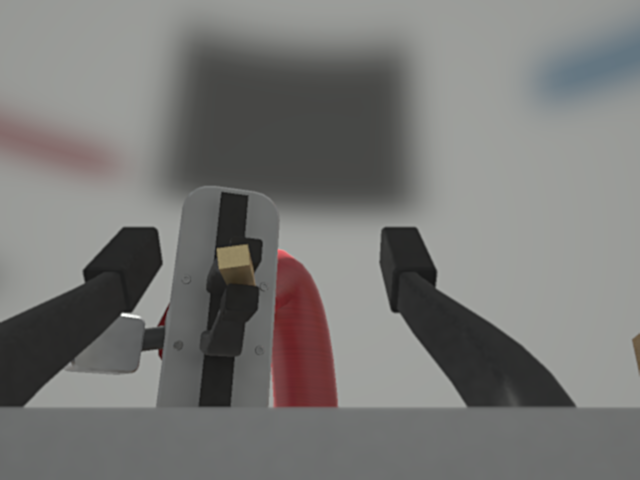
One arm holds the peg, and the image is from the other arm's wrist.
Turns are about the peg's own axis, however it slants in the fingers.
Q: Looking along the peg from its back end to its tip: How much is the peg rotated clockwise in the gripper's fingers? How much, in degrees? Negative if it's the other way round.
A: 11
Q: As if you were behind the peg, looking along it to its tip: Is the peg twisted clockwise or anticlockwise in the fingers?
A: Clockwise
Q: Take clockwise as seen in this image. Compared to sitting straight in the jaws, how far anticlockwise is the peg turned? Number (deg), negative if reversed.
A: 11
